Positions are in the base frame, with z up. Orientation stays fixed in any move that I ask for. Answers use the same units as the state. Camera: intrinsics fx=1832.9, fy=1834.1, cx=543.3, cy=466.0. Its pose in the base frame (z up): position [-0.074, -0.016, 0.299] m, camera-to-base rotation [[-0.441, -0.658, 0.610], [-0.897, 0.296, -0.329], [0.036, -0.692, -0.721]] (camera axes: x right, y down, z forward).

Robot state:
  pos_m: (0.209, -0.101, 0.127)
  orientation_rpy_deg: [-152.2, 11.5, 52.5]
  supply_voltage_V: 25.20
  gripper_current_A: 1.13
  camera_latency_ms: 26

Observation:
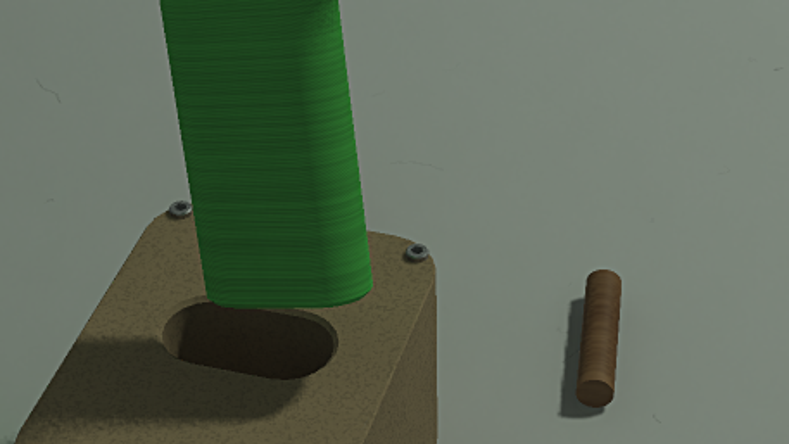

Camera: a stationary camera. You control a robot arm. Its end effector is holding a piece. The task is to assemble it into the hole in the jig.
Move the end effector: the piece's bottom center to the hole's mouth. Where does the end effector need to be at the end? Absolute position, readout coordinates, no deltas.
(0.218, -0.094, 0.112)
